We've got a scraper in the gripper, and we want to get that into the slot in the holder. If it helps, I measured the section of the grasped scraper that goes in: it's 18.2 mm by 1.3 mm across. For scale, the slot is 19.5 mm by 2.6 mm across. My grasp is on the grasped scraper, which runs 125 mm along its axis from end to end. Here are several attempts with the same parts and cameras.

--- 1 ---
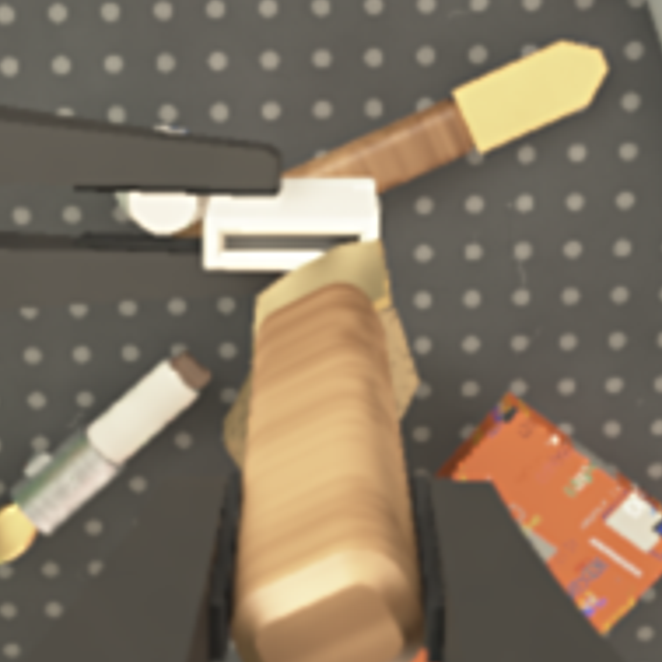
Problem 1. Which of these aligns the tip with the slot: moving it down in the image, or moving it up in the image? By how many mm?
Up, 1 mm

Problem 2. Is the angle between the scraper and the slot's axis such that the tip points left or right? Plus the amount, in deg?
0°

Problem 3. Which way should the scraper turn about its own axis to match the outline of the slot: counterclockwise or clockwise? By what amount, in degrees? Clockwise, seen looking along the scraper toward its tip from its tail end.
Clockwise, 27°

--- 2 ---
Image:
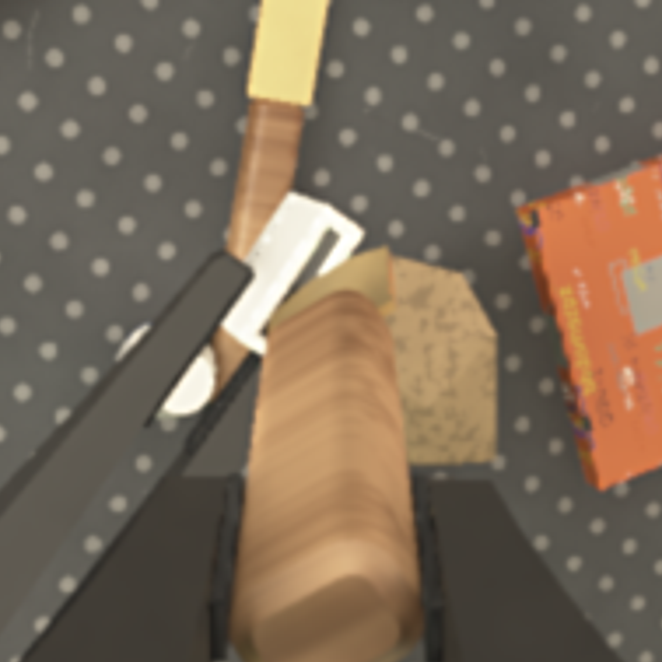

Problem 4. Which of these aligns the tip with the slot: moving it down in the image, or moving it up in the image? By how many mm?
Down, 5 mm

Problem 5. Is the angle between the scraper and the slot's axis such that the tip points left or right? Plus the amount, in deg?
Right, 12°

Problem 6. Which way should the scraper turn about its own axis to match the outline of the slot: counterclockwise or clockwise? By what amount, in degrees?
Counterclockwise, 23°
